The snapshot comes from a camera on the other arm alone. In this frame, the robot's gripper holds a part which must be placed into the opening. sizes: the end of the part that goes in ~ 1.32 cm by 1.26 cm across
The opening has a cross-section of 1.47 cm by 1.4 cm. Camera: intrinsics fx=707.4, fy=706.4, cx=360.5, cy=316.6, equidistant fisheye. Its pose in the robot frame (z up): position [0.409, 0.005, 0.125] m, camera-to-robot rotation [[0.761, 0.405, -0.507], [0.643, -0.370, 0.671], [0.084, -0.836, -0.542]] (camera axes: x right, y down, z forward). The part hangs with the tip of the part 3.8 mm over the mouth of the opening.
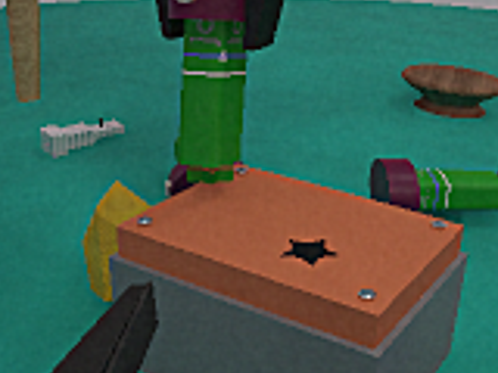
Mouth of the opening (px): x=309, y=250
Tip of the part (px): x=209, y=179
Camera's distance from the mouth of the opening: 17.4 cm
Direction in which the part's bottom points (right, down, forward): [-0.10, 0.91, 0.39]
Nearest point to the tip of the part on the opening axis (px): x=310, y=236
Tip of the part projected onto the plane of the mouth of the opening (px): x=209, y=192

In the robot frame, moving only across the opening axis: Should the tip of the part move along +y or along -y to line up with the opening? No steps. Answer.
-y

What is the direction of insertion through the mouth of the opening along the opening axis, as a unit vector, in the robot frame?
[0.00, 0.00, -1.00]

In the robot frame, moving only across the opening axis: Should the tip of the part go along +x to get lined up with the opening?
Yes

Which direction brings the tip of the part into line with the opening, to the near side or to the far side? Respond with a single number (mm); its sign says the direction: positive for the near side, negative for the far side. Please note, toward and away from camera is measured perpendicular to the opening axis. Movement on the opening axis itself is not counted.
36.0

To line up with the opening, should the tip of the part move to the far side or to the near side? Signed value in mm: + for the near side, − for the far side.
36.0

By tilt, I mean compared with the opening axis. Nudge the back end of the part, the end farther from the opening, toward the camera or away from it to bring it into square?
Toward the camera

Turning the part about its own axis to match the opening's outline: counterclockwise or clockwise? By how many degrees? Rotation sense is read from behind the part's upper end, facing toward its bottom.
Unclear from this view: somewhere between 25.0° clockwise and 4.0° counterclockwise. A closer look or another angle would help.

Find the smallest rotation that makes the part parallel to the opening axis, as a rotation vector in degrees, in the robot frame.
[8, 6, 0]

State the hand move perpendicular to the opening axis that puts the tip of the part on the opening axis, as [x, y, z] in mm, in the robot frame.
[44.6, -4.7, 0.0]
